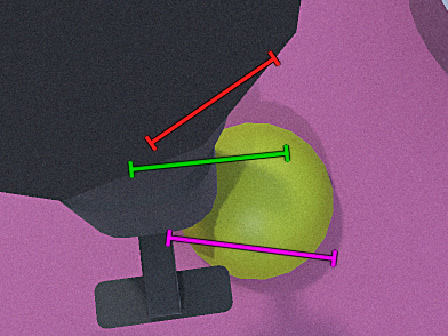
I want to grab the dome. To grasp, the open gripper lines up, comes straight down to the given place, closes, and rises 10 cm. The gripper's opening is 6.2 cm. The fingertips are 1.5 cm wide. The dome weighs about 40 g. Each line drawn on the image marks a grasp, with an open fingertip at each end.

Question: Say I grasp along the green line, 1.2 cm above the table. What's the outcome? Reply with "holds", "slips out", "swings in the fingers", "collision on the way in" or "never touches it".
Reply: collision on the way in
